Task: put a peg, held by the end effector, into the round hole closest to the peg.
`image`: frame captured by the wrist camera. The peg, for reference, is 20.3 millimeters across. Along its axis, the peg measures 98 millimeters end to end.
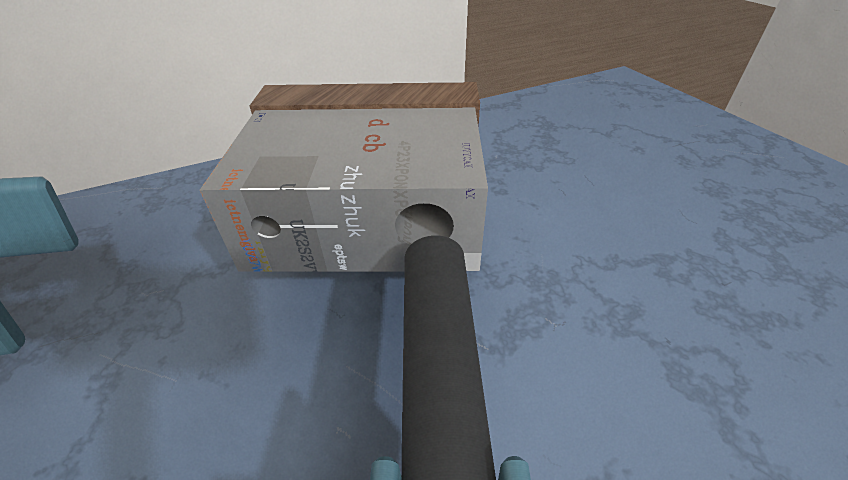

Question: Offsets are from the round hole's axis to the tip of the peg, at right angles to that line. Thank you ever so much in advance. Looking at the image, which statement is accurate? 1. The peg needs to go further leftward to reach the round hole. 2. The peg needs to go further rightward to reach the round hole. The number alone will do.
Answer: 1
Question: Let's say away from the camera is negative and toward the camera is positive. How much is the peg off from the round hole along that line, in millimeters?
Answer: -5 mm
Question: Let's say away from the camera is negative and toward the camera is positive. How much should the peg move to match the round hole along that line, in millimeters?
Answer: +5 mm
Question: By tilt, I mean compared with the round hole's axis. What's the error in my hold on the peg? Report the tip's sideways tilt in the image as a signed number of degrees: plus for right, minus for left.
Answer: -2°
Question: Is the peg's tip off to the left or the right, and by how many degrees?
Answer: The left, 2°
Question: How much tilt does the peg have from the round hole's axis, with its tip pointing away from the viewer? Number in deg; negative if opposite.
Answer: +2
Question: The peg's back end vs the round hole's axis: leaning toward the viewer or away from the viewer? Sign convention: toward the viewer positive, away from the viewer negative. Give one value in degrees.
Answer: +2
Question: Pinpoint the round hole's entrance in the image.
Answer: (424, 226)
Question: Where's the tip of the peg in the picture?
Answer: (434, 258)
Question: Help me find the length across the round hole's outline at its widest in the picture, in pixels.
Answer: 59
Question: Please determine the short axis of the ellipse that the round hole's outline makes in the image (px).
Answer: 44
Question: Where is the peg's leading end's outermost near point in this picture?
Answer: (434, 235)
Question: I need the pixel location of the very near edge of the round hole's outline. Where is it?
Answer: (424, 203)
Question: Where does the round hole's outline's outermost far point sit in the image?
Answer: (424, 247)
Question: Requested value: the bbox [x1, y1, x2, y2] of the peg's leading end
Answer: [404, 235, 463, 278]
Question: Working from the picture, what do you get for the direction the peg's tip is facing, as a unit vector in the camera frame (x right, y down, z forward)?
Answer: [-0.02, -0.65, 0.76]
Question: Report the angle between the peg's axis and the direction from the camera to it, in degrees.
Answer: 43
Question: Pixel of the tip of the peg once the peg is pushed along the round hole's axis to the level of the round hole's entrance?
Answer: (434, 237)
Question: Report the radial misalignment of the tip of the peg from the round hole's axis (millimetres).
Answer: 6
